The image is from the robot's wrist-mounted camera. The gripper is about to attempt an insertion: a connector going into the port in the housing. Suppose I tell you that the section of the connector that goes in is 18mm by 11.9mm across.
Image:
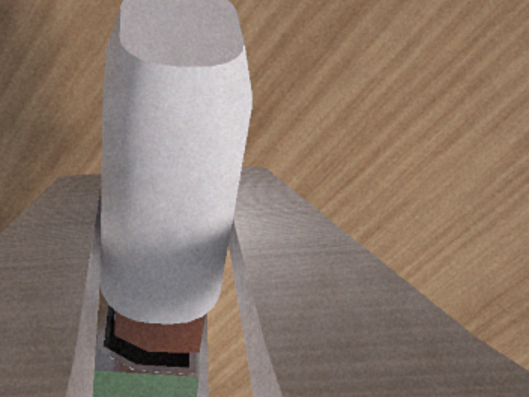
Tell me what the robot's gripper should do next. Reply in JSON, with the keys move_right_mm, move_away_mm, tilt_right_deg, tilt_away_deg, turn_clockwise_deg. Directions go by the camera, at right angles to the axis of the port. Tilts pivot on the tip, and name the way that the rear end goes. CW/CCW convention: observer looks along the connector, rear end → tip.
{"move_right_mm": -1.0, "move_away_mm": -0.1, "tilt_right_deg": -1, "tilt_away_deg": 0, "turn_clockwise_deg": 4}

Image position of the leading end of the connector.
(155, 303)

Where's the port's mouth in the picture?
(148, 314)

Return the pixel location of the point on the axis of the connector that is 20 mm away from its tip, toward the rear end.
(164, 201)

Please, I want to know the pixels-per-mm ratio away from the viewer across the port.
5.1

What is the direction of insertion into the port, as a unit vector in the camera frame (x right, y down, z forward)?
[-0.05, 0.79, 0.61]

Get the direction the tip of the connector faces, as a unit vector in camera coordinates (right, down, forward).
[-0.06, 0.79, 0.61]

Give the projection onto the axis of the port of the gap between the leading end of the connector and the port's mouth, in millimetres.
2 mm

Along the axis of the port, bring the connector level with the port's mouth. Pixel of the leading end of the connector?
(155, 314)

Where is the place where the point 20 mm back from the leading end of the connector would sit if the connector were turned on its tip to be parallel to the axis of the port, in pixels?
(162, 201)
